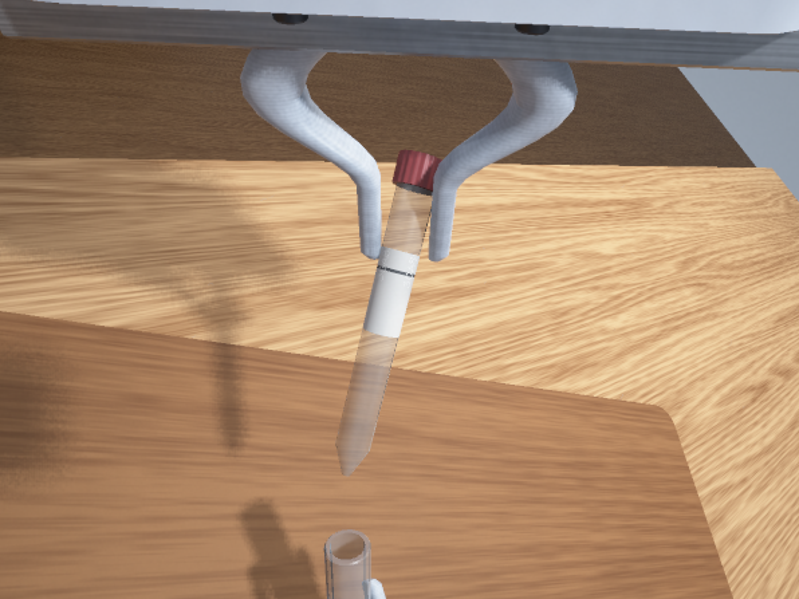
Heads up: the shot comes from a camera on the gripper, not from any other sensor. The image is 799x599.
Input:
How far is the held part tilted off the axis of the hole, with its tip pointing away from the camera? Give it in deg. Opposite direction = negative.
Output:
-9
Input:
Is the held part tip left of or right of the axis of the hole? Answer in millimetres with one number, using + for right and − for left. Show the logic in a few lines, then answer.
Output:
Tip at (345, 474), hole at (347, 545)
Gap along the axis ≈ 23.7 mm
Pushed straight in, it lands at (347, 541)
Its miss has a component of 0.7 px right
Scale that way ≈ 3.57 px/mm
Offset = 0.7 / 3.57 = 0.2 mm
Answer: 0.2
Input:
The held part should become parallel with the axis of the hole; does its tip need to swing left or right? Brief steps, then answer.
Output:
Tip at (345, 474)
50 mm back along its center line: (391, 287)
If it were straight, that would be at (340, 286)
The difference has a component of 53.6 px right
At about 4.42 px/mm, that's 53.6 / 4.42 = 12.1 mm
Its back end leans asin(12.1 / 50) = 14° that way, so its tip points left
Answer: right
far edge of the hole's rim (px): (347, 532)
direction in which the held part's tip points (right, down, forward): [-0.25, 0.94, 0.24]
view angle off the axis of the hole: 44°
